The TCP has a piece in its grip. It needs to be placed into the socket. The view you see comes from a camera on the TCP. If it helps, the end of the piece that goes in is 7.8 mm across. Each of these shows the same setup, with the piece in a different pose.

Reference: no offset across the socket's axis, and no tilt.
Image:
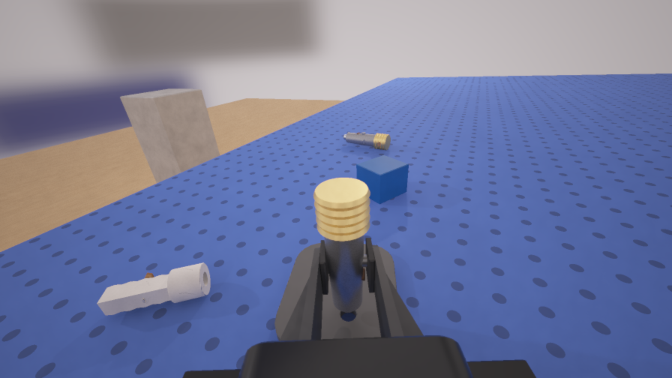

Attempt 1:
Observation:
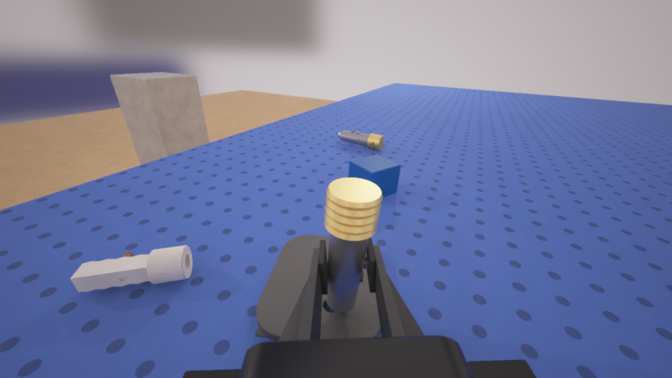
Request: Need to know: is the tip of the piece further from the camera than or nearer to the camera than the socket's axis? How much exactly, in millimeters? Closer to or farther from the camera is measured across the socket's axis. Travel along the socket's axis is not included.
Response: 1.8 mm nearer
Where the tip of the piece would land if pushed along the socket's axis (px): [339, 308]
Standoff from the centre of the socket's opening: 1.1 mm

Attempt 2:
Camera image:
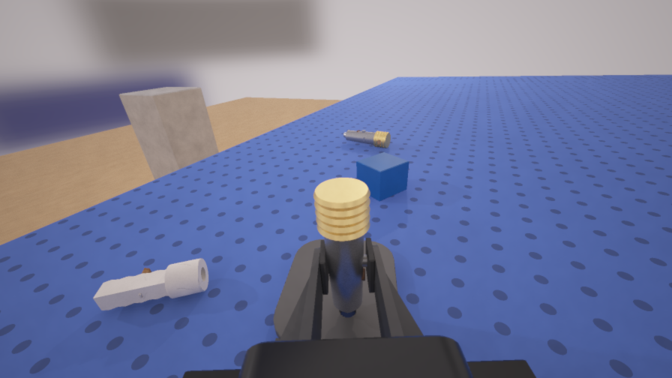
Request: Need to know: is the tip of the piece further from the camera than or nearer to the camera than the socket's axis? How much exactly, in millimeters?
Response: 0.0 mm
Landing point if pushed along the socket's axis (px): [348, 309]
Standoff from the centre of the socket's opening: 2.0 mm

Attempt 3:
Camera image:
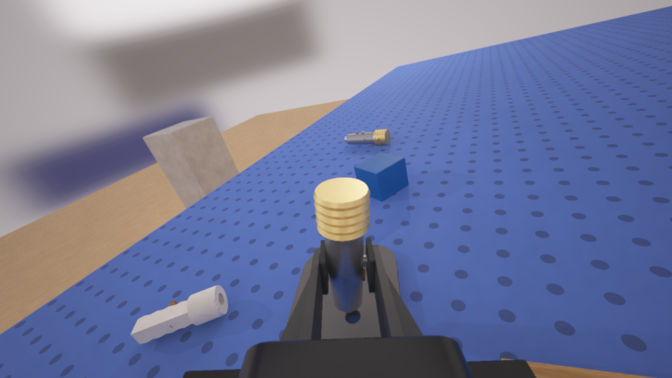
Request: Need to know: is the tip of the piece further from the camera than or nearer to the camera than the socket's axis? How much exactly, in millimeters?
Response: 2.3 mm nearer
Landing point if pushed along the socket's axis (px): [352, 320]
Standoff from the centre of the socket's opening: 10.5 mm
